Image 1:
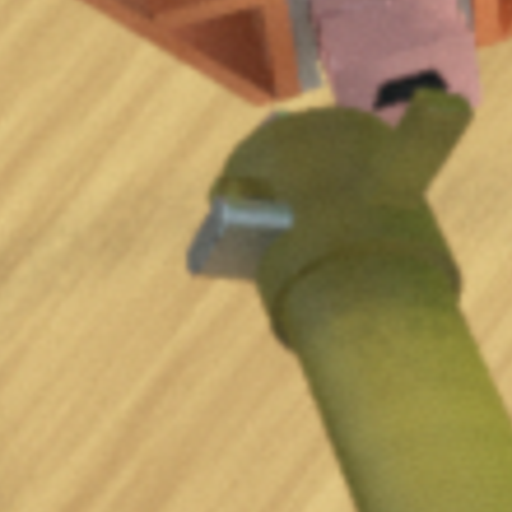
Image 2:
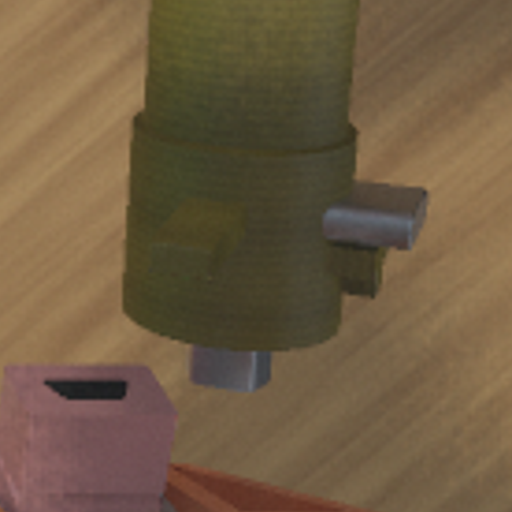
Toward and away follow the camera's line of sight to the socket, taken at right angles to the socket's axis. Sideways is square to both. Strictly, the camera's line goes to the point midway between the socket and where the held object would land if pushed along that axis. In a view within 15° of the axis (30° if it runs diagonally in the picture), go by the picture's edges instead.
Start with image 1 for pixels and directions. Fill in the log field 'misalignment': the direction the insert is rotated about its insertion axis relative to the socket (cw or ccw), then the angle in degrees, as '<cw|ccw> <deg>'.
cw 33

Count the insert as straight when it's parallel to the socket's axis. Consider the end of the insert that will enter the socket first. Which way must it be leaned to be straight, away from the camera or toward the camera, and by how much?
Away from the camera, 6°

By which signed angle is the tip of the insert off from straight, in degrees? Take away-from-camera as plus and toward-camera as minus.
-6°

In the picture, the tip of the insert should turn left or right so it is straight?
right

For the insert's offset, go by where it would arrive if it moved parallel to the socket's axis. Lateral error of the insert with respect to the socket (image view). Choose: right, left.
Left
